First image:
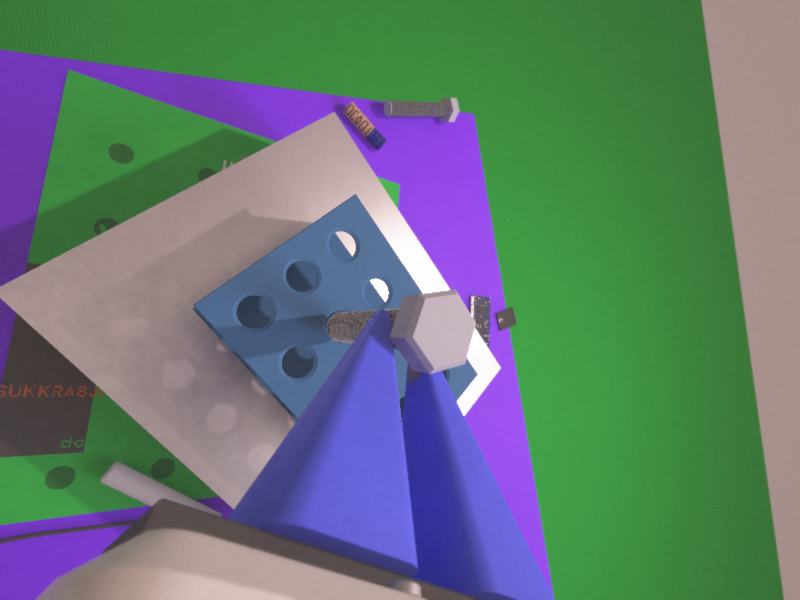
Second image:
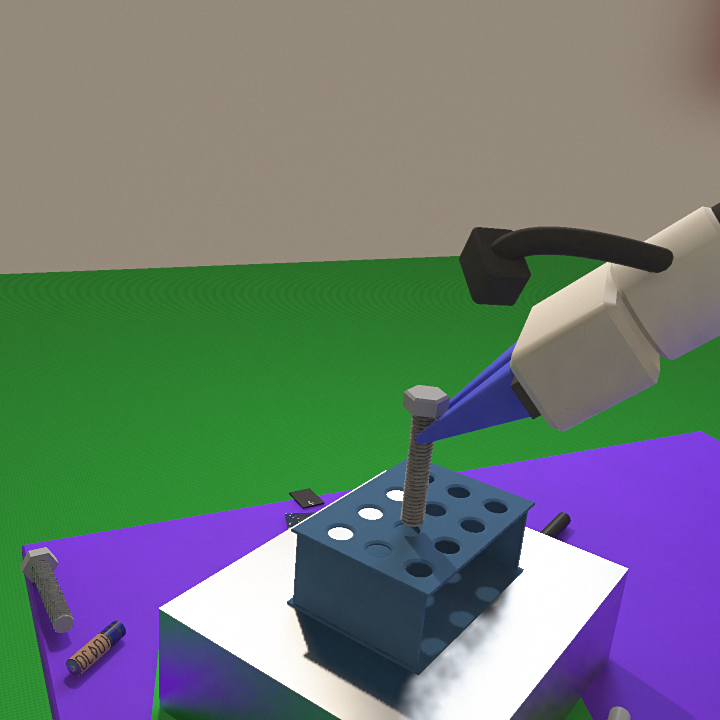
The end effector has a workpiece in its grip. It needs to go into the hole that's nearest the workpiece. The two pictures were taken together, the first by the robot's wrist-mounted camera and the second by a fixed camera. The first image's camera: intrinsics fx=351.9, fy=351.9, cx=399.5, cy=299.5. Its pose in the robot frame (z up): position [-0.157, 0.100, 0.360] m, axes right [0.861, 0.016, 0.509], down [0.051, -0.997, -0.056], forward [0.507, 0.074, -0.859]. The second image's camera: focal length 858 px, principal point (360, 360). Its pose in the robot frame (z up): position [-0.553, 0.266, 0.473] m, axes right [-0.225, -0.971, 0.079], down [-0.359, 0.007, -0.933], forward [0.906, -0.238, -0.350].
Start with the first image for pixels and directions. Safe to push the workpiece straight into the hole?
Not yet. Shift the workpiece 1 mm up in the image and 3 mm farther from the camera. Then push it straight in.
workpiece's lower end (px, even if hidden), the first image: (340, 326)
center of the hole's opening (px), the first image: (340, 325)
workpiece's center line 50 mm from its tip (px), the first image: (383, 328)
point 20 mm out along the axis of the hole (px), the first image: (355, 325)
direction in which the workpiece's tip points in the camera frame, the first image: [-0.51, 0.05, 0.86]
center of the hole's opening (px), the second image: (408, 528)
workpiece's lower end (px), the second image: (412, 520)
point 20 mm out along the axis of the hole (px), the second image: (411, 501)
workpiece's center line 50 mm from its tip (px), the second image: (420, 452)
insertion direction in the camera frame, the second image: [-0.08, 0.93, 0.35]
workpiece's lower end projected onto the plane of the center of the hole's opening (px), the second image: (411, 530)
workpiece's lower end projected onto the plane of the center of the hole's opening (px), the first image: (335, 326)
